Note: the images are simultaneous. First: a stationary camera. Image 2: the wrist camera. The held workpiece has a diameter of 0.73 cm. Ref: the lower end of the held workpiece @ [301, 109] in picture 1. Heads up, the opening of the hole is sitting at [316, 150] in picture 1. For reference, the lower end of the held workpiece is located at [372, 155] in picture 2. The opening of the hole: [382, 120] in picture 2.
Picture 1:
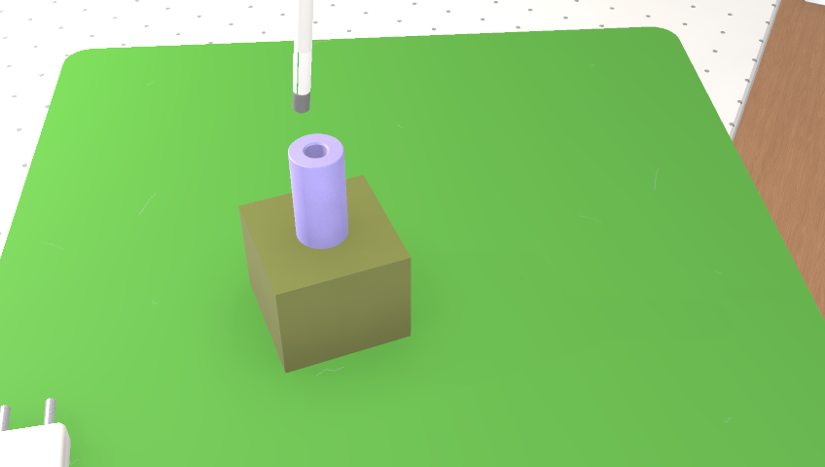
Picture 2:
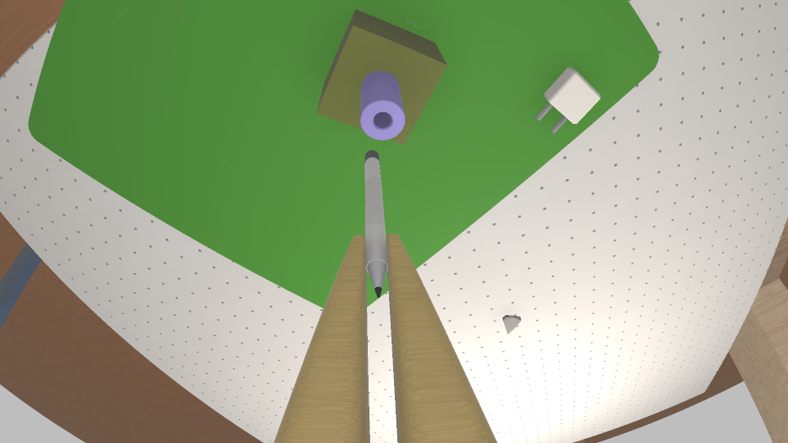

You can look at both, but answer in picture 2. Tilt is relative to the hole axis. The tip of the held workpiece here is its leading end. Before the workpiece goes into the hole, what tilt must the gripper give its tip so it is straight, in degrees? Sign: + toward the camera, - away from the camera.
+8.5°
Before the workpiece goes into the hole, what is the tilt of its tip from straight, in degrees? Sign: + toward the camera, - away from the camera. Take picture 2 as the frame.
-8.5°
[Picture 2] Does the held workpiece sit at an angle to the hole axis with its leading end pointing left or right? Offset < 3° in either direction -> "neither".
neither
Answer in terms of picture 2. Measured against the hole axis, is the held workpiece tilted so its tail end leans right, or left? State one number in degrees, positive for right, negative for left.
0.7
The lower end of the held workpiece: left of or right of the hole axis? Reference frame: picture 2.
left
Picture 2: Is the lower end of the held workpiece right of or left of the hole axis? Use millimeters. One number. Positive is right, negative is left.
-6.3
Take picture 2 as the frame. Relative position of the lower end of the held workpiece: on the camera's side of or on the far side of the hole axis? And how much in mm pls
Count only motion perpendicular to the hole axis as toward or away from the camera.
14.8 mm to the far side
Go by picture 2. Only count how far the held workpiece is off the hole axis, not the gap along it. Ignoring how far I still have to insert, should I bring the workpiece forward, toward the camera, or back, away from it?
I should bring it forward.
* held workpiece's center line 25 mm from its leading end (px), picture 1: [302, 62]
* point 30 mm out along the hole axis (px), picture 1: [311, 90]
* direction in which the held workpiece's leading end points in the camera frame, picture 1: [-0.11, 0.65, 0.75]
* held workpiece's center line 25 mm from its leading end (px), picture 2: [372, 176]
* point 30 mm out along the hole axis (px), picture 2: [384, 149]
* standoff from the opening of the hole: 10.5 mm
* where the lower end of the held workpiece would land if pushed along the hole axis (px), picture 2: [371, 146]
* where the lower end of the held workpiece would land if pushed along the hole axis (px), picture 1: [302, 129]
